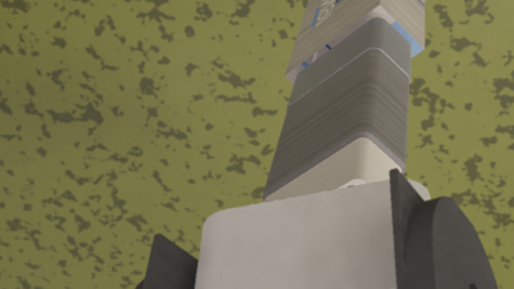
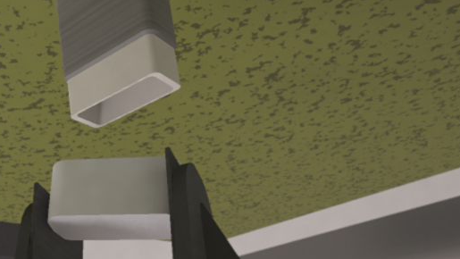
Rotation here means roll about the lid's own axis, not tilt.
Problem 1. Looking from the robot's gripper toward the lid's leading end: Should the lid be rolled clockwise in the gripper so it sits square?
No
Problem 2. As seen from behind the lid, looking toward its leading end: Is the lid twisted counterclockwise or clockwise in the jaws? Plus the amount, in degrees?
Clockwise, 15 degrees
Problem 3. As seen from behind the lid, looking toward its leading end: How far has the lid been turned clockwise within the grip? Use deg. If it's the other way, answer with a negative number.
15
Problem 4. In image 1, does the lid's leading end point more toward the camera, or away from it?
Away
